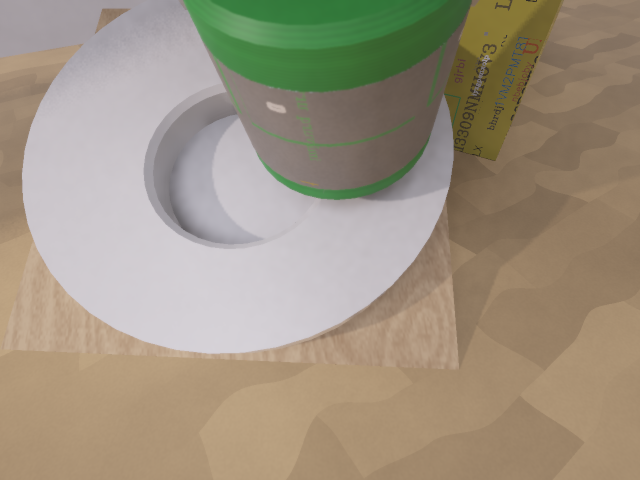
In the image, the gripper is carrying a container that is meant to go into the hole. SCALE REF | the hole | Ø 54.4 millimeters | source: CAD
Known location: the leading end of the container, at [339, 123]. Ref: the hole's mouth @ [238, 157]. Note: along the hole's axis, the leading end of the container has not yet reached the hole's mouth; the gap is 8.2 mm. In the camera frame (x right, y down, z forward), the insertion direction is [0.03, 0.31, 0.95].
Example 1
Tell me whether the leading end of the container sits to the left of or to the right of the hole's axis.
Right

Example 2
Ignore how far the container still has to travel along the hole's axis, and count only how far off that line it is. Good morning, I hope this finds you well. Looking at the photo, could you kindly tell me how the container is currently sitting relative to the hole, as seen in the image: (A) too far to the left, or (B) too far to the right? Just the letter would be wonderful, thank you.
B

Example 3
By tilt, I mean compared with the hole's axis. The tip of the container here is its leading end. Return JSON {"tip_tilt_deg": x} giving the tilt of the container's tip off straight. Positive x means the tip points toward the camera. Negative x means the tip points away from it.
{"tip_tilt_deg": 3}

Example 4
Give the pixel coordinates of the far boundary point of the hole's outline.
[229, 86]

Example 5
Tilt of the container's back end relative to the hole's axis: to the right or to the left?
Left

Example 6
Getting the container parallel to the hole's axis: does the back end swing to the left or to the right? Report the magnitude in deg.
Right, 4°

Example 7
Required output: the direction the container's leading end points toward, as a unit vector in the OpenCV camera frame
[0.11, 0.34, 0.94]

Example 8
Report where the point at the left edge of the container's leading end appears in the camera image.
[261, 140]

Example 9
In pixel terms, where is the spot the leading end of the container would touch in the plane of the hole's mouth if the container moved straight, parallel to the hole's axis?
[338, 139]

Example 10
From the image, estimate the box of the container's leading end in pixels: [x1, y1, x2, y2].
[260, 60, 423, 195]

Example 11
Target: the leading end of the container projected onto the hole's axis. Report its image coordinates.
[231, 142]
